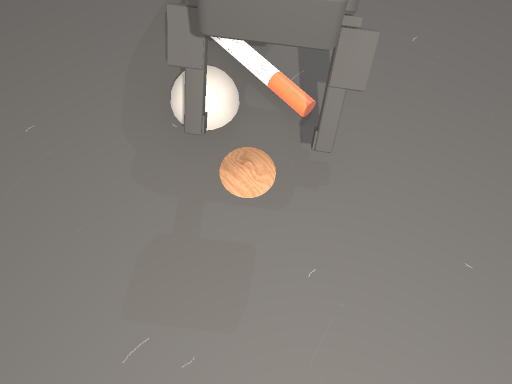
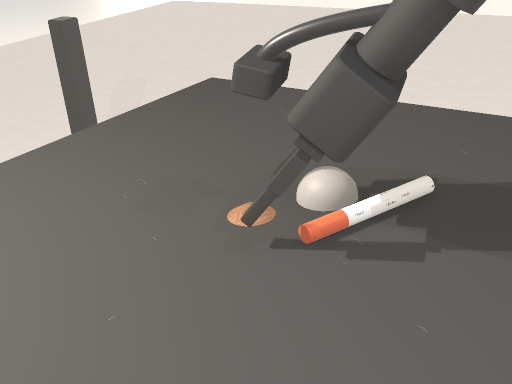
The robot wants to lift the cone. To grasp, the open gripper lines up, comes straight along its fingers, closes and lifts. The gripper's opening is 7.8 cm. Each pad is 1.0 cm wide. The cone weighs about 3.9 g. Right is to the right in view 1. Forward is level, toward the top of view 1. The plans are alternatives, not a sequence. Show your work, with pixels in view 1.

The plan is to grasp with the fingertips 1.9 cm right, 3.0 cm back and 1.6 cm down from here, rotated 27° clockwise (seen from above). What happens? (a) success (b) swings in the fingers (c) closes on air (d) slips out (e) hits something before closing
Open fingertips: (239, 160) and (328, 216)
Their height above the table: 0.7 cm
Way in: a finger hits the cone at (243, 155).
Answer: e

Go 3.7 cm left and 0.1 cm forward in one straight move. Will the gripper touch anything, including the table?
Path of the gripper's tip: (258, 141) to (206, 138)
Height above the table: 2.3 cm to 2.3 cm
Nothing is in the way.
Answer: No
